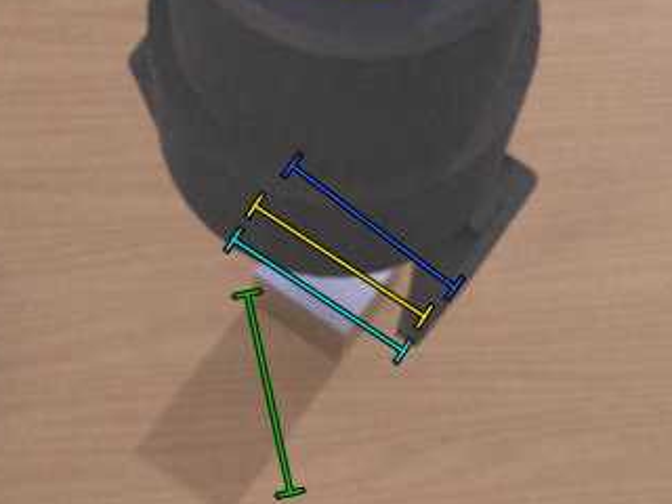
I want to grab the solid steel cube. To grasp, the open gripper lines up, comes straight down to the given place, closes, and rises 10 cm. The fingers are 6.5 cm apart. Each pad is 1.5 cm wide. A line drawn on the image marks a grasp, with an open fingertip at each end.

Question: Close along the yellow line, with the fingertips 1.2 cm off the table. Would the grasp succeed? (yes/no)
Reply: yes
